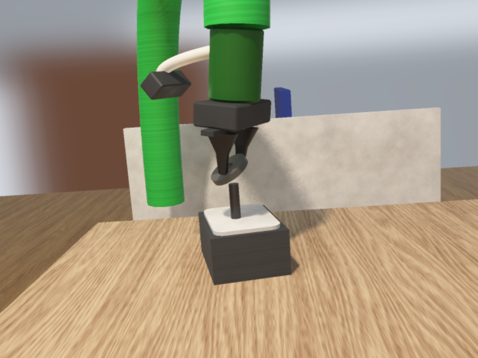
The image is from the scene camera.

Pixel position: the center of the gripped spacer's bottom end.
(231,171)
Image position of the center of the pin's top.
(233,183)
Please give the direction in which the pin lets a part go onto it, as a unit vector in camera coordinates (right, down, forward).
[0.07, 0.98, 0.18]
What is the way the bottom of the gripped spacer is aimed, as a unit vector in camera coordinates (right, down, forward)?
[0.55, 0.74, 0.39]
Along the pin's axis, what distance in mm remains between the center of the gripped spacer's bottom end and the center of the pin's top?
15.0 mm
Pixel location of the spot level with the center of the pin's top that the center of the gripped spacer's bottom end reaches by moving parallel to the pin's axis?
(232,184)
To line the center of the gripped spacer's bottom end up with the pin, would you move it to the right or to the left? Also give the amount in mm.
right, 1.6 mm
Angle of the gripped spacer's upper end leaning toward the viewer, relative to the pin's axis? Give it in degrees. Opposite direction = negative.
16
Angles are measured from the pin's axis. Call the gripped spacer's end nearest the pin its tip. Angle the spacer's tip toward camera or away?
toward
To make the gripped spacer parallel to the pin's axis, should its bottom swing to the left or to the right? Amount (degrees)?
left, 30 deg
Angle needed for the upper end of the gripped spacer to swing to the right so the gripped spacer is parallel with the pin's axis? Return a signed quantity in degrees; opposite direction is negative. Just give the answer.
30
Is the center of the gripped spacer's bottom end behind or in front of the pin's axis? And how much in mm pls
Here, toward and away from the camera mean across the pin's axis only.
Unclear from this view: probably between 12.0 mm in front and 12.0 mm behind. I'd look again from closer, or from another side.
